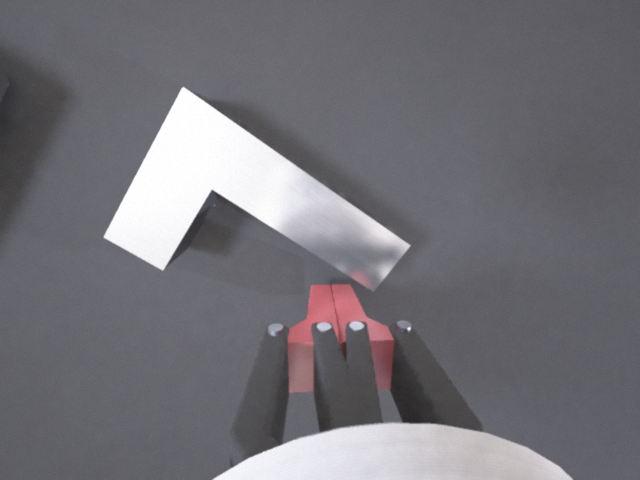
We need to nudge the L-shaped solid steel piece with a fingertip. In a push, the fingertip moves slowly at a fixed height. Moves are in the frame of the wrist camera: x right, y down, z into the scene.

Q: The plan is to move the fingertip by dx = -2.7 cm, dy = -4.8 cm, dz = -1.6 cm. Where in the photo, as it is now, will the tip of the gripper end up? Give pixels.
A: (263, 189)

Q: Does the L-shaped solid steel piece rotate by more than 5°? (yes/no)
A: yes
